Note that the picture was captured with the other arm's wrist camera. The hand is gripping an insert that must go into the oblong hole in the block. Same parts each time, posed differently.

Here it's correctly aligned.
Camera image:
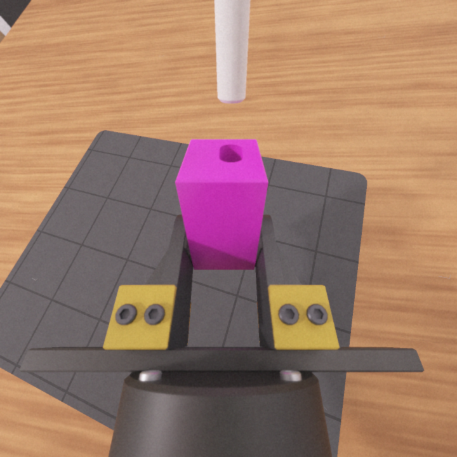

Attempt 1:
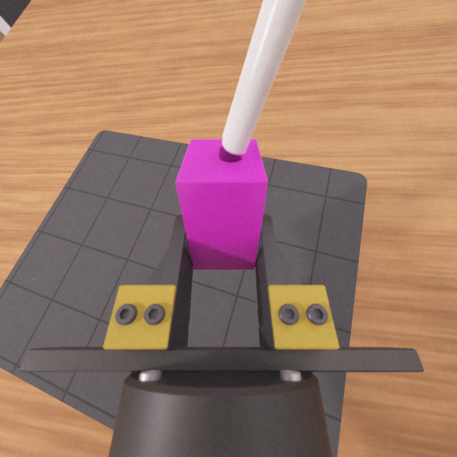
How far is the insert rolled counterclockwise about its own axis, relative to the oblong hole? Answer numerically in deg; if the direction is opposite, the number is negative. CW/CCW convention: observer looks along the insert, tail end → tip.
1
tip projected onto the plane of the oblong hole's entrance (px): (232, 156)

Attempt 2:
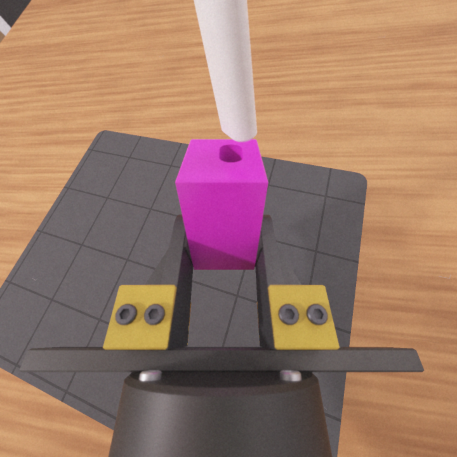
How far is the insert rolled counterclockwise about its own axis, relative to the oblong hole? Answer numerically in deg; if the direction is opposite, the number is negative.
27
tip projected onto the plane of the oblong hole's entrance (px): (238, 156)

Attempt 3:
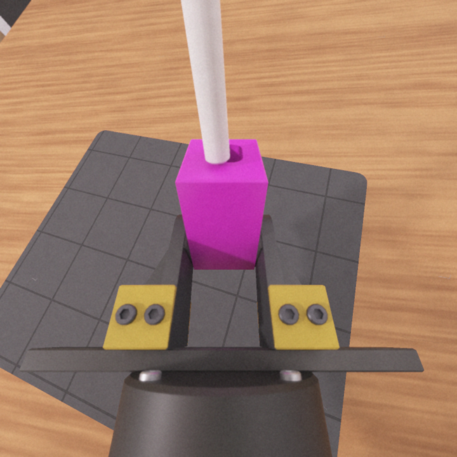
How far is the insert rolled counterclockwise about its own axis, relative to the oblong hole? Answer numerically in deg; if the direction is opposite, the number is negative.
2
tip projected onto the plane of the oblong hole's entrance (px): (218, 158)

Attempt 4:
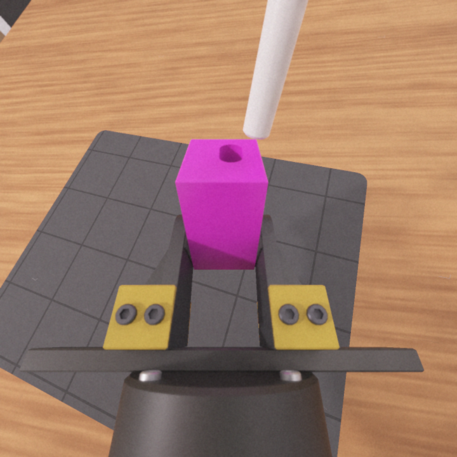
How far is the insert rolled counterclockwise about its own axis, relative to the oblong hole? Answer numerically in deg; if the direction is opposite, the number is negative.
-13
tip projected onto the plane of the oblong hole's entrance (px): (254, 159)

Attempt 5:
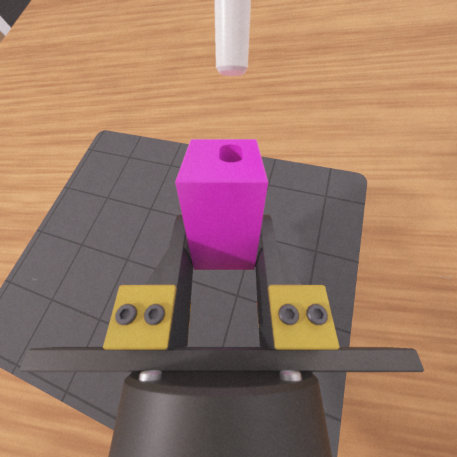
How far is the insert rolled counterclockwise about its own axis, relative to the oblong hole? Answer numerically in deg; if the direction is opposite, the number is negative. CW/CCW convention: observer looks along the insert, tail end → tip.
-2
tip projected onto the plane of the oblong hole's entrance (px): (231, 156)

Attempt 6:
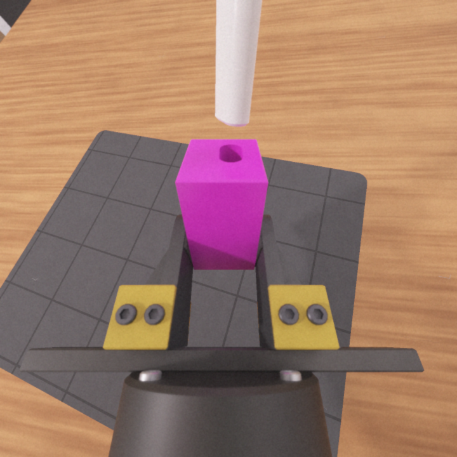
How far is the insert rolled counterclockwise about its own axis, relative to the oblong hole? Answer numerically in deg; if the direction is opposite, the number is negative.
24
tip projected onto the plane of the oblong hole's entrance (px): (231, 152)

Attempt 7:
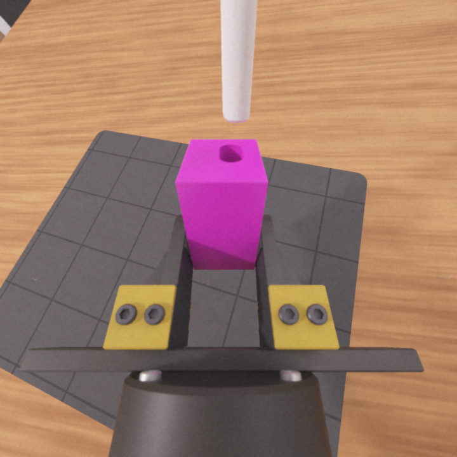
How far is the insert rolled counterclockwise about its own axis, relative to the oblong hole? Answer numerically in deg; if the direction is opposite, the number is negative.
4
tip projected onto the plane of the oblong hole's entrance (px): (234, 151)
